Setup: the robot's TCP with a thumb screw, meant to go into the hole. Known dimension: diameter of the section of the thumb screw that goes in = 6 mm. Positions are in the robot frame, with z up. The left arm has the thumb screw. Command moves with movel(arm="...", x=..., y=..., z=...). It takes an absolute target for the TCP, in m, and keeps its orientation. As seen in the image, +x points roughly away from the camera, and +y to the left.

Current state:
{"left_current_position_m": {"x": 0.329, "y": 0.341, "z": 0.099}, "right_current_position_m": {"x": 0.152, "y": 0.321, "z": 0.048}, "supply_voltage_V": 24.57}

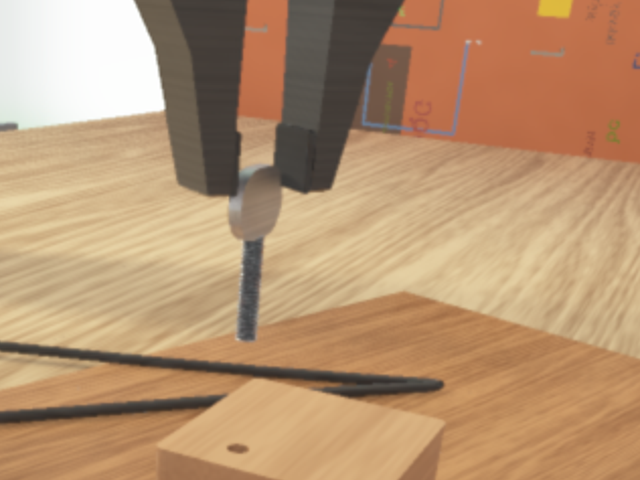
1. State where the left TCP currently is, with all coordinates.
{"x": 0.329, "y": 0.341, "z": 0.099}
